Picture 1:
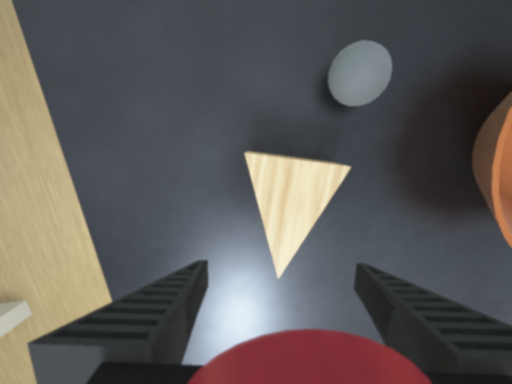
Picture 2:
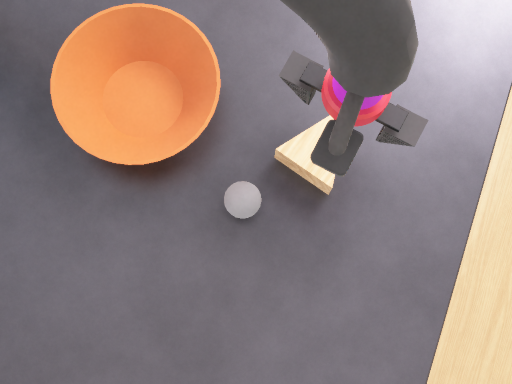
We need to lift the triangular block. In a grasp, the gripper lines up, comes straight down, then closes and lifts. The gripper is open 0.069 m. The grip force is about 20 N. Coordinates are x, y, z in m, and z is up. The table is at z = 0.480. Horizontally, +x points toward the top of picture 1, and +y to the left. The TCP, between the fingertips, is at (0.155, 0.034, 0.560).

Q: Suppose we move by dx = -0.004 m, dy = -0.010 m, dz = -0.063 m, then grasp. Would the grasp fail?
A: No.

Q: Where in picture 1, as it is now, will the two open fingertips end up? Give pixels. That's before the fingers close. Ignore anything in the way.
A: (241, 230) and (333, 232)
